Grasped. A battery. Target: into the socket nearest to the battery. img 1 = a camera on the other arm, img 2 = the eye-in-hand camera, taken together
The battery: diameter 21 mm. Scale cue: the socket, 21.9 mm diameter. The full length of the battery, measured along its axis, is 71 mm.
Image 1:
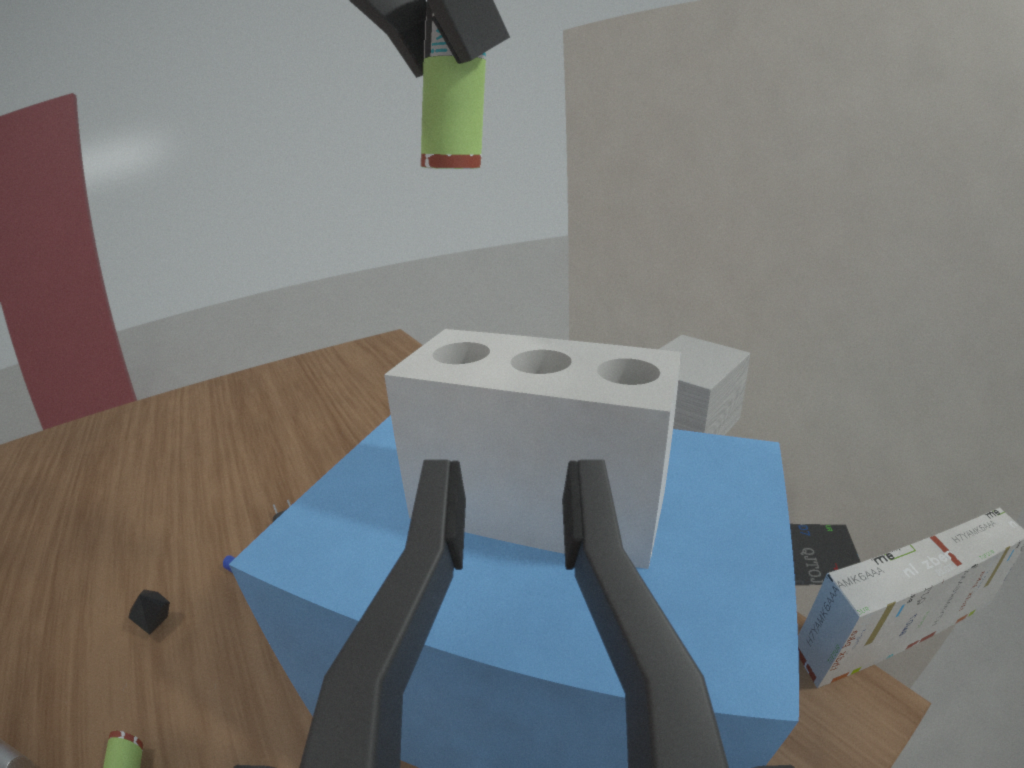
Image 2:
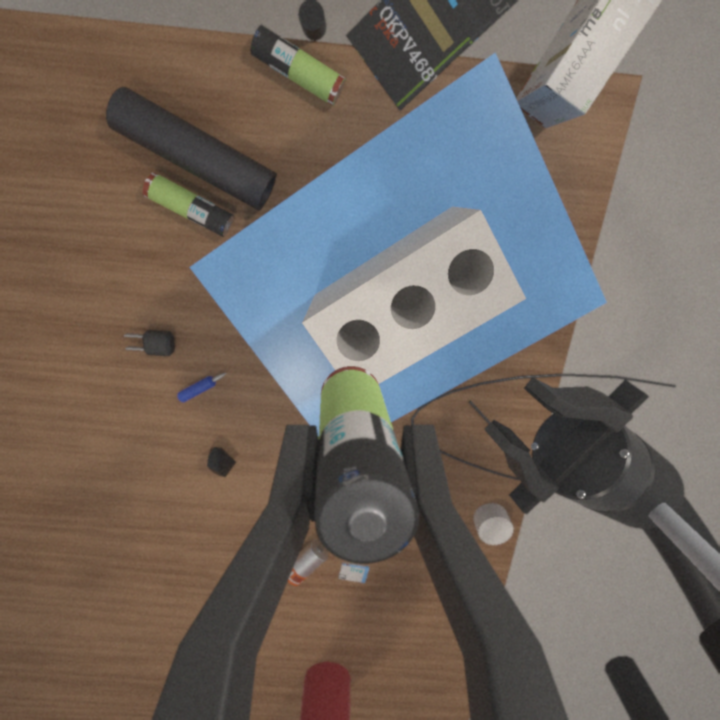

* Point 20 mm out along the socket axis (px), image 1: [457, 301]
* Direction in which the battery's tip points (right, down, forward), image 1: [-0.05, 0.89, 0.45]
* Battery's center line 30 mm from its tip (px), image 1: [453, 83]
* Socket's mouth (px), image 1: [461, 352]
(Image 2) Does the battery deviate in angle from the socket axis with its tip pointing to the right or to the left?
Left
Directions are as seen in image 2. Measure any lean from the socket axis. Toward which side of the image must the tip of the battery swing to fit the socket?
Right
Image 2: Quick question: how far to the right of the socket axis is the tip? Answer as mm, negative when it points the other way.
-3
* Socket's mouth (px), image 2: [358, 340]
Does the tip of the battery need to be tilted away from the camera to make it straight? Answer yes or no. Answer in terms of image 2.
no
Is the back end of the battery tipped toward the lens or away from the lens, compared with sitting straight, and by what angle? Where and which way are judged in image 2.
Toward the lens, 4°
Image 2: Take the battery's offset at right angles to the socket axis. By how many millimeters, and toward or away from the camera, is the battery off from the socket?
3 mm toward the camera.
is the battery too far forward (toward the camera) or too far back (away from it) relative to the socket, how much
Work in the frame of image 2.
too far forward, 3 mm
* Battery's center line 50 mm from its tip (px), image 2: [360, 469]
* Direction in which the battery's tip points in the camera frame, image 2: [-0.07, -0.29, 0.95]
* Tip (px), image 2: [350, 393]
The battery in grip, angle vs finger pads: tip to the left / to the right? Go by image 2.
Left
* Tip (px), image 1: [450, 167]
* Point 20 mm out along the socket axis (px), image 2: [358, 354]
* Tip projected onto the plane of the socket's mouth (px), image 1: [463, 349]
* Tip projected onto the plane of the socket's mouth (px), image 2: [353, 335]
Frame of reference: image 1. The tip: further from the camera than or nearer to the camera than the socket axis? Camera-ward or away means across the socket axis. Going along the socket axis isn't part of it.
Further
